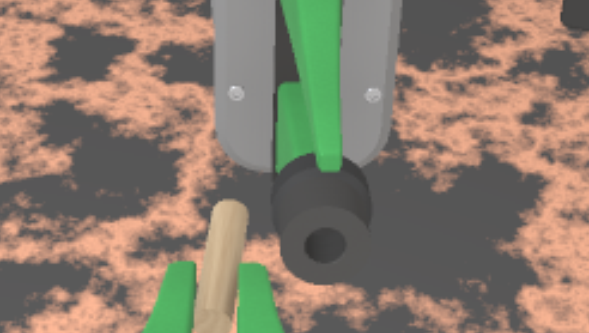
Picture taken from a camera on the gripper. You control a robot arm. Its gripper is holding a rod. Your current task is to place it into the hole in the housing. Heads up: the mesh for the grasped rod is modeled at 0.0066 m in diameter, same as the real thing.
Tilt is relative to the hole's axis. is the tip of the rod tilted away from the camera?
no
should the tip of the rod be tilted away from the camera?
yes
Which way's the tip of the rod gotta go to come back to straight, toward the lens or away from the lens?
Away
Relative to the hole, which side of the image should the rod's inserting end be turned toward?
Left
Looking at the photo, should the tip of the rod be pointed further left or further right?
It should be pointed further left.
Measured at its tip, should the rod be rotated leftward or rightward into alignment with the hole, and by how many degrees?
Leftward, 5.3°
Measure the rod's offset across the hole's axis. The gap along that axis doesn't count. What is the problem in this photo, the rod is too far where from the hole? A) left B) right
A
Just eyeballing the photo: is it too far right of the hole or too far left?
It's too far left.
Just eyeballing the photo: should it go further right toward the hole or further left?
It should go further right.
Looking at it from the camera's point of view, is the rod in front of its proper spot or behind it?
front
